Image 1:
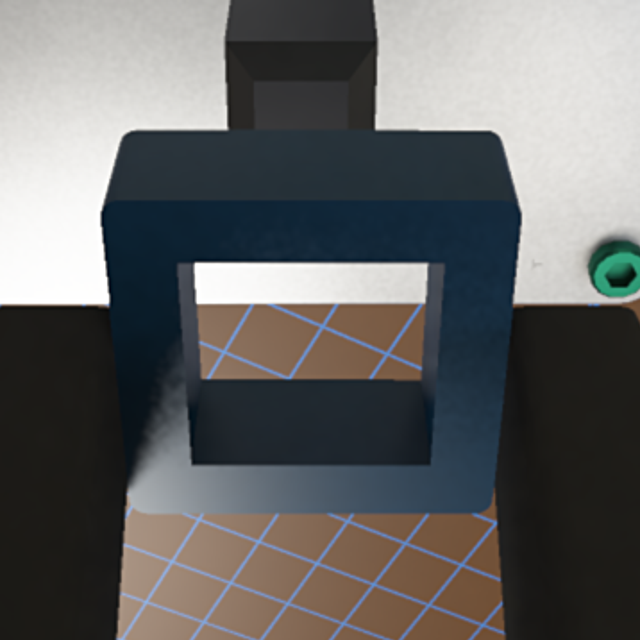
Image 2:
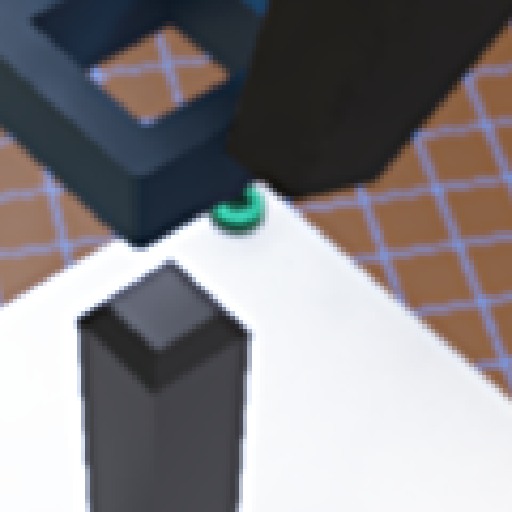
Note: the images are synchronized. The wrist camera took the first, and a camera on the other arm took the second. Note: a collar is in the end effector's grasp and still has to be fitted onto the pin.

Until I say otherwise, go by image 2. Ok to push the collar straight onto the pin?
Yes. It's lined up and straight, so push it straight on.
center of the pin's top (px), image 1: (301, 123)
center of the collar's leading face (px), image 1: (311, 287)
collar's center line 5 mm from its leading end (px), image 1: (311, 341)
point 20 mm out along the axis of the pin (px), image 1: (298, 286)
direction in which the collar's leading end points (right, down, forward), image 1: [0.00, -0.55, 0.83]
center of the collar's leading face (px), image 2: (158, 113)
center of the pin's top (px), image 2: (163, 307)
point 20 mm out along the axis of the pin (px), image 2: (163, 118)
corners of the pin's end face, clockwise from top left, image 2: (107, 302), (168, 264), (218, 311), (157, 350)
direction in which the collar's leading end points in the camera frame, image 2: [-0.03, 0.53, 0.85]
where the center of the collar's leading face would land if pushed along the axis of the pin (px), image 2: (158, 300)
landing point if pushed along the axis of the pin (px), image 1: (311, 126)
